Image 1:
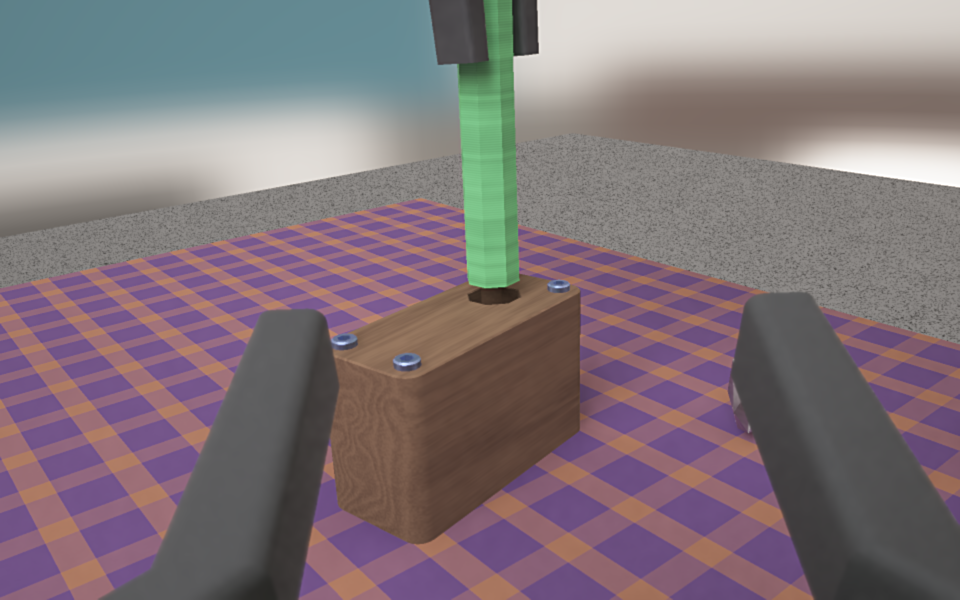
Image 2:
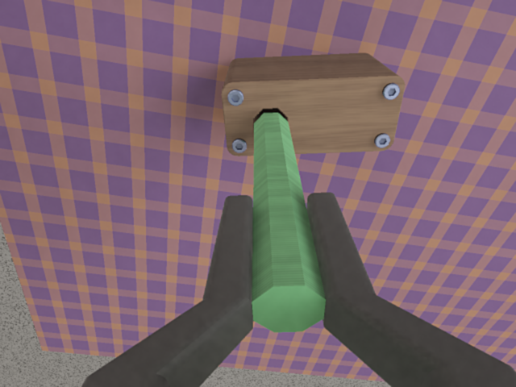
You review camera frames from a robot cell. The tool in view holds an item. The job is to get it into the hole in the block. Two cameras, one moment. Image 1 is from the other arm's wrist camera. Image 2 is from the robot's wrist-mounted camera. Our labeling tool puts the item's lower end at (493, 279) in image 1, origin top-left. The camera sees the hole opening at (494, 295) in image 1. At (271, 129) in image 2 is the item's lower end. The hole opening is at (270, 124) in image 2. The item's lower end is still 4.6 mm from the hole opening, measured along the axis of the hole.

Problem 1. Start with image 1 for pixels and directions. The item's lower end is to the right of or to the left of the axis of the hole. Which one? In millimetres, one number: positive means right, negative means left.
-0.1
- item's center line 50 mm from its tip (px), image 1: (485, 86)
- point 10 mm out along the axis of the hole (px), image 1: (492, 259)
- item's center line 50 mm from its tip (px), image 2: (278, 202)
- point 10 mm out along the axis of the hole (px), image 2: (271, 134)
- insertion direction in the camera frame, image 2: [0.00, -0.55, 0.83]
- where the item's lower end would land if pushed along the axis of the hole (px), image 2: (270, 124)
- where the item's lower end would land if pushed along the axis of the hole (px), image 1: (493, 295)
